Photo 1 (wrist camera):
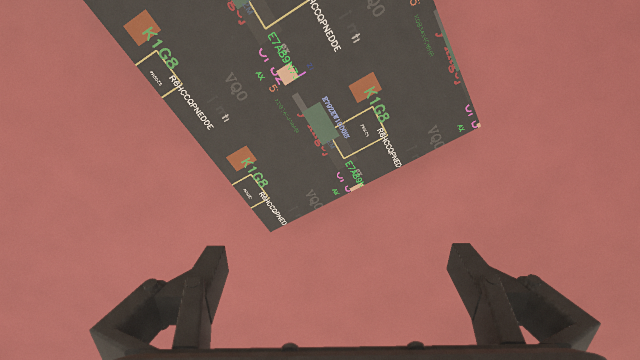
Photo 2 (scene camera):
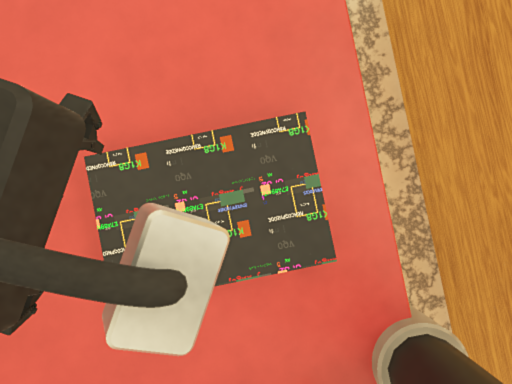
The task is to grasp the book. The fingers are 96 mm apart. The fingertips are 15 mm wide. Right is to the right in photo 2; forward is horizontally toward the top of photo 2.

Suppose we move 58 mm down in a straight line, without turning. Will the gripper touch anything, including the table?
No
